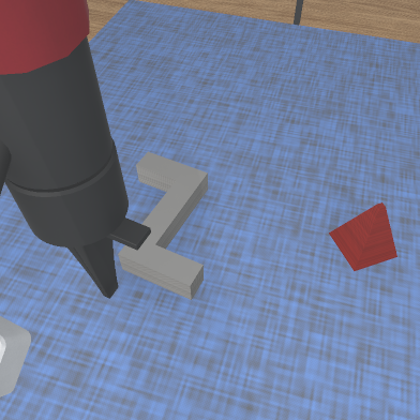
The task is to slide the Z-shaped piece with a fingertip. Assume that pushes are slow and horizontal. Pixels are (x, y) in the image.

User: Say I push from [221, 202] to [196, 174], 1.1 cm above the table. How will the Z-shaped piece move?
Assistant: It slides, and turns counterclockwise by about 10° (seen from above).
